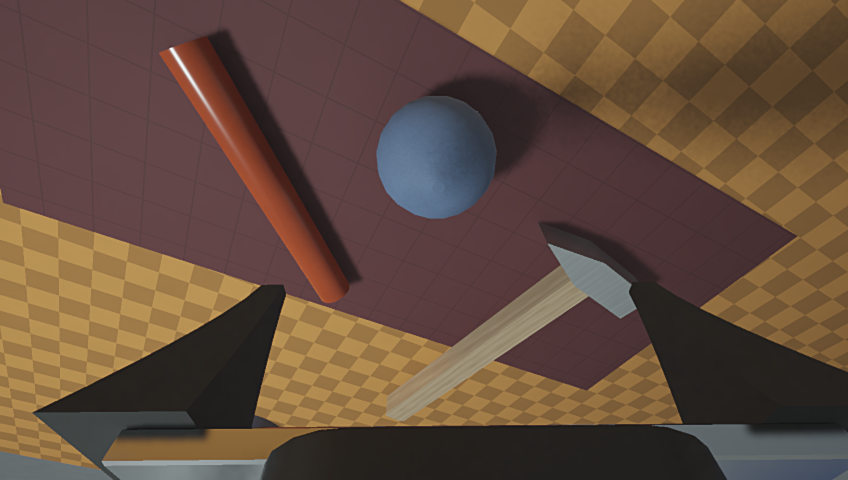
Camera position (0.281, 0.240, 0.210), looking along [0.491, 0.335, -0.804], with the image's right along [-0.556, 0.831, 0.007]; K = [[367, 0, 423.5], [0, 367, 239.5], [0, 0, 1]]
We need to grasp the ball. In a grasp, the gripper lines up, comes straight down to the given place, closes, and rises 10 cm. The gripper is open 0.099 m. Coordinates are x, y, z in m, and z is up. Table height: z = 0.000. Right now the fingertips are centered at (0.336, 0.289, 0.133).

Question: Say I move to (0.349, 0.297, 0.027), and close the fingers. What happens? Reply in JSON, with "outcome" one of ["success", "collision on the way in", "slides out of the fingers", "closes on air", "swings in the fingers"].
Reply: {"outcome": "success"}

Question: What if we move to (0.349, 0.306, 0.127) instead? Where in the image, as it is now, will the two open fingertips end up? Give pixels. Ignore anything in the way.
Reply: (325, 320) and (623, 318)

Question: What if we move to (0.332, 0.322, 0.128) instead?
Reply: (392, 309) and (700, 307)

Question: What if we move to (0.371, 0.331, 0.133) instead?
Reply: (358, 390) and (625, 388)

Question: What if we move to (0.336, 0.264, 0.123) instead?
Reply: (211, 228) and (558, 226)

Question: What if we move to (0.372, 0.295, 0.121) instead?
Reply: (273, 329) and (544, 327)

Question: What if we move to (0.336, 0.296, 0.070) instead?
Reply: (342, 192) and (573, 190)

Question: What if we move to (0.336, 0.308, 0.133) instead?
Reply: (343, 313) and (670, 311)
